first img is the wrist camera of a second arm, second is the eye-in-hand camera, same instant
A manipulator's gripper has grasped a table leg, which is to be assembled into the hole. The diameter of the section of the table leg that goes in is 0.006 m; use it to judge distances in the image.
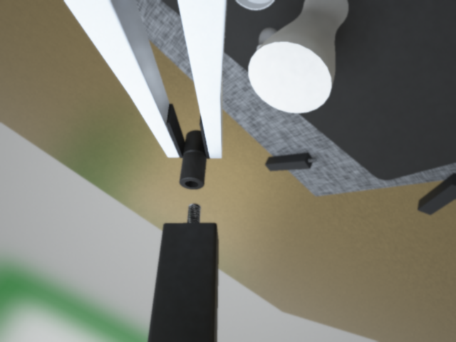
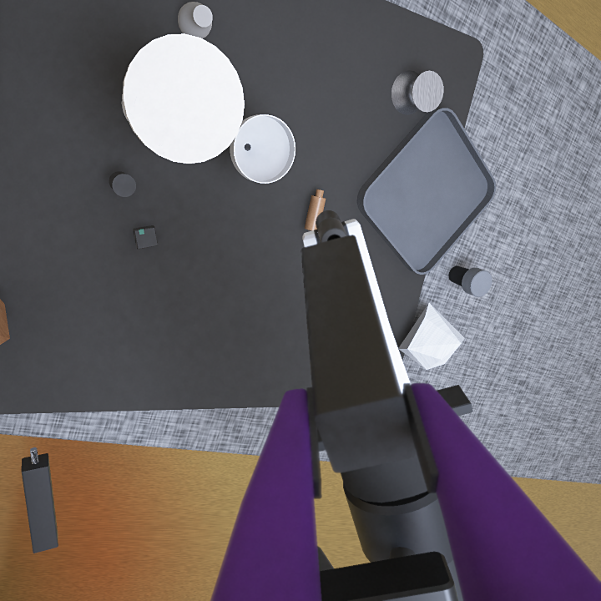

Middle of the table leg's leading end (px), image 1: (194, 206)
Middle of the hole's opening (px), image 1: (191, 184)
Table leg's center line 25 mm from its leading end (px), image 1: (190, 258)
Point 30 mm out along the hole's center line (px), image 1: (184, 245)
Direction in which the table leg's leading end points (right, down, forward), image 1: [0.00, -0.80, 0.59]
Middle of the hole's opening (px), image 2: (334, 241)
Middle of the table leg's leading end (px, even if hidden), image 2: (331, 249)
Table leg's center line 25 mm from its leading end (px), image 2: (336, 278)
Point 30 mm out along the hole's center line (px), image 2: (343, 266)
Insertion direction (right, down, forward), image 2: [-0.06, -0.43, 0.90]
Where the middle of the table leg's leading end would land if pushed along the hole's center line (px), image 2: (328, 241)
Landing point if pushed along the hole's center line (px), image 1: (197, 185)
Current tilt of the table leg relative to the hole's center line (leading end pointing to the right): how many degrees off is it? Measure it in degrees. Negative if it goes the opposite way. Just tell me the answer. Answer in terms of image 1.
-2
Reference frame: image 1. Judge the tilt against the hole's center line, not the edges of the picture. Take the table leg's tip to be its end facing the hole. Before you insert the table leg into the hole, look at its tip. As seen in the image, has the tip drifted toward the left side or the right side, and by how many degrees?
The left side, 2 degrees
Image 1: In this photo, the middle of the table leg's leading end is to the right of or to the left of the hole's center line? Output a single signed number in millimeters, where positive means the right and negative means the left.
2.6
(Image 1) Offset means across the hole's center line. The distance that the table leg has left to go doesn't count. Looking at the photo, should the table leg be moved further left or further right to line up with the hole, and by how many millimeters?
Further left, 2.6 mm
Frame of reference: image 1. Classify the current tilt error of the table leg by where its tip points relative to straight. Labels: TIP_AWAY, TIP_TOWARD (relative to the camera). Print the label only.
TIP_AWAY
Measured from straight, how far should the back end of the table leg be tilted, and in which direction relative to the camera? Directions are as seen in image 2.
5°, toward the camera
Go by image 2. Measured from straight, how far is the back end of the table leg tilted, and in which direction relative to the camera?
5°, away from the camera
